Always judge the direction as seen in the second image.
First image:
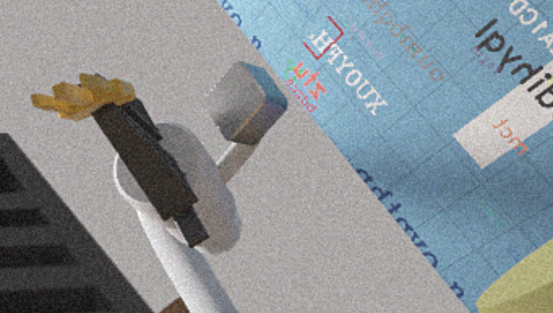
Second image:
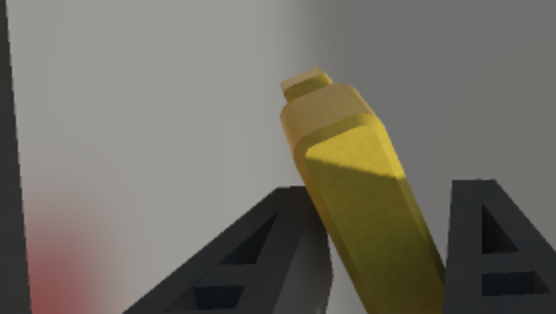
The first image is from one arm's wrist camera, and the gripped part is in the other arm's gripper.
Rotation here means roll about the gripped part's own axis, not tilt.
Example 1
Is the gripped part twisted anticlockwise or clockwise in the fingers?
Anticlockwise
